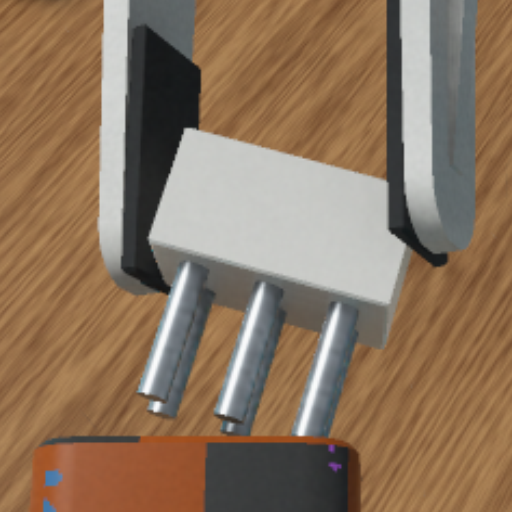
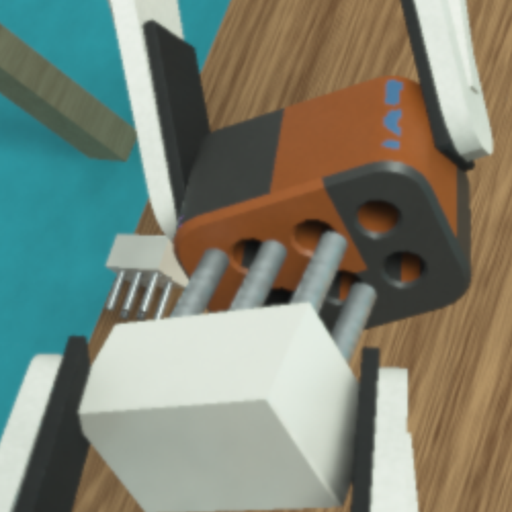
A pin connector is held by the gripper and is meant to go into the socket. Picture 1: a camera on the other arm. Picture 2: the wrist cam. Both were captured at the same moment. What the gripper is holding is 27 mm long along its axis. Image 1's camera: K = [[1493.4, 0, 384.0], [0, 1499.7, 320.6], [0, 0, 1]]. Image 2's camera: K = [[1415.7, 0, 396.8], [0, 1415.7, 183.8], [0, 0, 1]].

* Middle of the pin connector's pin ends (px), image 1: (231, 427)
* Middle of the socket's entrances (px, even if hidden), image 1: (195, 457)
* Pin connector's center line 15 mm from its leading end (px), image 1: (273, 292)
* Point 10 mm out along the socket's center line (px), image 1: (198, 362)
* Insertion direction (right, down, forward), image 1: [0.00, 0.96, -0.28]
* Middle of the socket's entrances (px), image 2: (327, 263)
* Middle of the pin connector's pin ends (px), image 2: (289, 275)
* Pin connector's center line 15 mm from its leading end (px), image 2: (243, 371)
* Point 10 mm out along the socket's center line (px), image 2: (321, 320)
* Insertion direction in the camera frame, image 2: [0.03, -0.59, 0.80]
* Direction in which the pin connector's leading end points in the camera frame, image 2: [0.27, -0.65, 0.71]
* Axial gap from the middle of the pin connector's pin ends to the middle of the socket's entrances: 2.7 mm
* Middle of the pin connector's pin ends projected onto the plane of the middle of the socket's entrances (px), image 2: (291, 260)
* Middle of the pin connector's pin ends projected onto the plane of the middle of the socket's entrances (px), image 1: (230, 453)
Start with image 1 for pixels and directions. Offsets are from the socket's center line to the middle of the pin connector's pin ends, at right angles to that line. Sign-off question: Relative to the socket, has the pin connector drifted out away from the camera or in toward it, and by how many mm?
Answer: In toward the camera, 2.3 mm
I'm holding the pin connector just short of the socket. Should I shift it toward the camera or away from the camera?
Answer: I should shift it away from the camera.
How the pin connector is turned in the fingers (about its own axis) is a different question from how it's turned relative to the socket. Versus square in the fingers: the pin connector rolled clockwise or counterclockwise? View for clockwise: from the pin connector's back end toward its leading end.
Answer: Counterclockwise
